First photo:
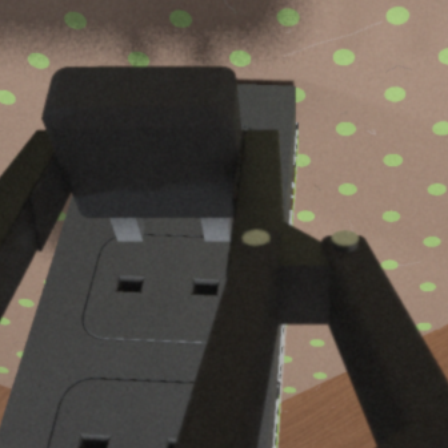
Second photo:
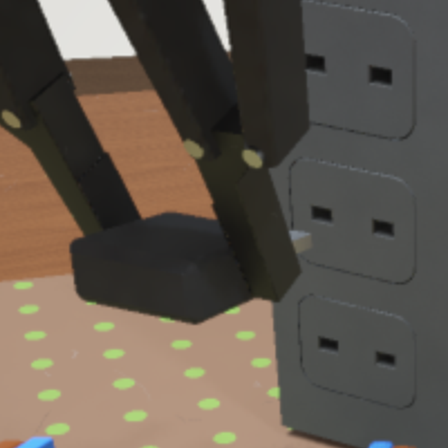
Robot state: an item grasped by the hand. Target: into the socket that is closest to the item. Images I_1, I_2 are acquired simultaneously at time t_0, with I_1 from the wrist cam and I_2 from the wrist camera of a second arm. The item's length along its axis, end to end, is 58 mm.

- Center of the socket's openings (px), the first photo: (167, 285)
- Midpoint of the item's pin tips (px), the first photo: (174, 235)
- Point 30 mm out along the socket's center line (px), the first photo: (154, 223)
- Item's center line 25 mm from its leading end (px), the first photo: (161, 180)
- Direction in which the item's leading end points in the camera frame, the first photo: [0.00, 0.63, 0.78]
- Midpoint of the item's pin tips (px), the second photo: (270, 232)
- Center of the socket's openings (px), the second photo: (352, 222)
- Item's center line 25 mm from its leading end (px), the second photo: (215, 252)
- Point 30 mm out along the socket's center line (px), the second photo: (299, 253)
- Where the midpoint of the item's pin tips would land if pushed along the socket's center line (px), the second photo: (332, 198)
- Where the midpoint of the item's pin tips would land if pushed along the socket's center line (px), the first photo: (188, 305)
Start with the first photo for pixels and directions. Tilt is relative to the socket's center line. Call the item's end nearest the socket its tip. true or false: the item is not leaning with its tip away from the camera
false
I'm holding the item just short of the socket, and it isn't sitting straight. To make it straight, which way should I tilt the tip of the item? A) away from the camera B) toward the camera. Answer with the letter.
B
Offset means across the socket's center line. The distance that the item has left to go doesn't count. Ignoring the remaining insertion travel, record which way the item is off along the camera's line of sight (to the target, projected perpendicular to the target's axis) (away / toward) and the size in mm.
Toward, 8 mm
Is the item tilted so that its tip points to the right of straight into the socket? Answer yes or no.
yes
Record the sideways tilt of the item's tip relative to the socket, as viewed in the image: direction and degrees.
Right, 2°
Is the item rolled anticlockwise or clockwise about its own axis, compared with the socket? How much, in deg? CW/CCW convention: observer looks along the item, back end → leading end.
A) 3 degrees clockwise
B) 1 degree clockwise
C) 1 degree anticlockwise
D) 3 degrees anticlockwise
D
